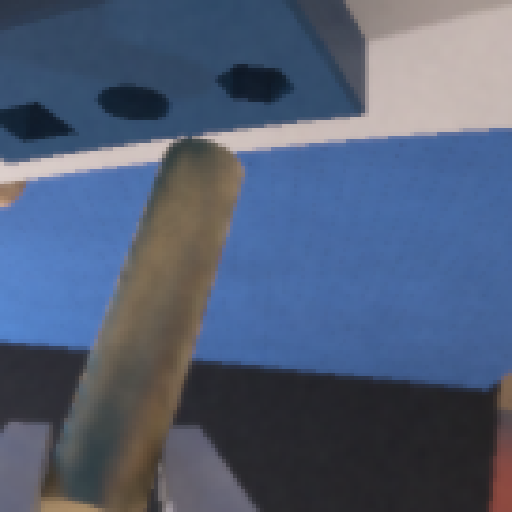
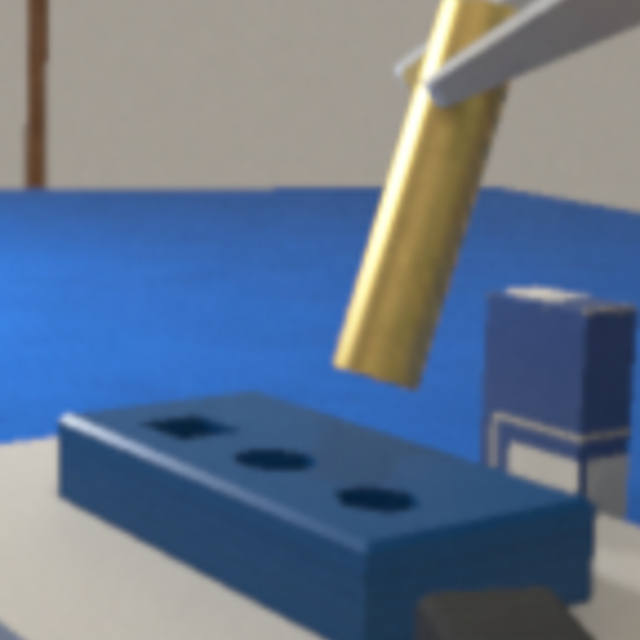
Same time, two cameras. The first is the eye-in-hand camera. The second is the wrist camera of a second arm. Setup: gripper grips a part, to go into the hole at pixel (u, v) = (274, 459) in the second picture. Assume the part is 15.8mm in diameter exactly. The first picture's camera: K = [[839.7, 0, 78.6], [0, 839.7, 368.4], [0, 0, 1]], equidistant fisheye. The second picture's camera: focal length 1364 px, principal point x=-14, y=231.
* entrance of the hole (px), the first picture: x=134, y=103
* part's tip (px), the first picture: x=203, y=167
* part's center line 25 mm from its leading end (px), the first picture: x=169, y=272
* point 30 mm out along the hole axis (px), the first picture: x=116, y=233
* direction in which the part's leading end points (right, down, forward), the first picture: [0.31, -0.85, 0.43]
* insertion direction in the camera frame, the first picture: [0.14, -0.98, 0.17]
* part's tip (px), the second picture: x=374, y=378
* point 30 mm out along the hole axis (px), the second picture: x=279, y=309
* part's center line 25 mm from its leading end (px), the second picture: x=414, y=248
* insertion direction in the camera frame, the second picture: [0.00, 0.99, 0.11]
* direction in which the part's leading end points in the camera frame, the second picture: [-0.30, 0.95, -0.04]
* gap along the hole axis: 20 mm
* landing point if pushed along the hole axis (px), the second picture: x=370, y=484
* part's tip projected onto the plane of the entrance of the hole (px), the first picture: x=211, y=76
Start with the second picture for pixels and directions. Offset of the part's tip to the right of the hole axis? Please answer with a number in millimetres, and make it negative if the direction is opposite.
18
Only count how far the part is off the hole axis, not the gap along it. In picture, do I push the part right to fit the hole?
No
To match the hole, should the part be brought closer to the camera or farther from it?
Farther
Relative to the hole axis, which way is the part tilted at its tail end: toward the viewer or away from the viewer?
away
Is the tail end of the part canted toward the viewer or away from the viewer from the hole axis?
away
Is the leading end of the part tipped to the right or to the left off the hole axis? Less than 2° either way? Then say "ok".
left
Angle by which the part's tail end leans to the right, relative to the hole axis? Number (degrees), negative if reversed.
15
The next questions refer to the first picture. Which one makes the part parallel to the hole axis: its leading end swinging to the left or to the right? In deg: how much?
10° left
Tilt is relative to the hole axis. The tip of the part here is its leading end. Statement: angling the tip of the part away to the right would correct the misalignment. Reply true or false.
false
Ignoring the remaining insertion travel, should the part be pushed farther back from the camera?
Yes.
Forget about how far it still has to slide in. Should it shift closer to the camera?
No
